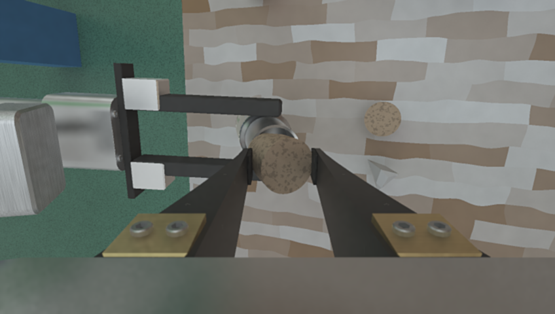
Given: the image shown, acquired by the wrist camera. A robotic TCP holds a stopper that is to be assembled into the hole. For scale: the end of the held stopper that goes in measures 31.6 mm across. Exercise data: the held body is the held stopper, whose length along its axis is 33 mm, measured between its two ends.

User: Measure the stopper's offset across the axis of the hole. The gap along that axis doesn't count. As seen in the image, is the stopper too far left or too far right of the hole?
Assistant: Too far left
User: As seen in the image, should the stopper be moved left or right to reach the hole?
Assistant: Right
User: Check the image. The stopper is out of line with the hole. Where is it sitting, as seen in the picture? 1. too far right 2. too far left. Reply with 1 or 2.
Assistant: 2
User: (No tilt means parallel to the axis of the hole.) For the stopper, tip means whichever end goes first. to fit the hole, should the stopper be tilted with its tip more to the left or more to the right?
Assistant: right
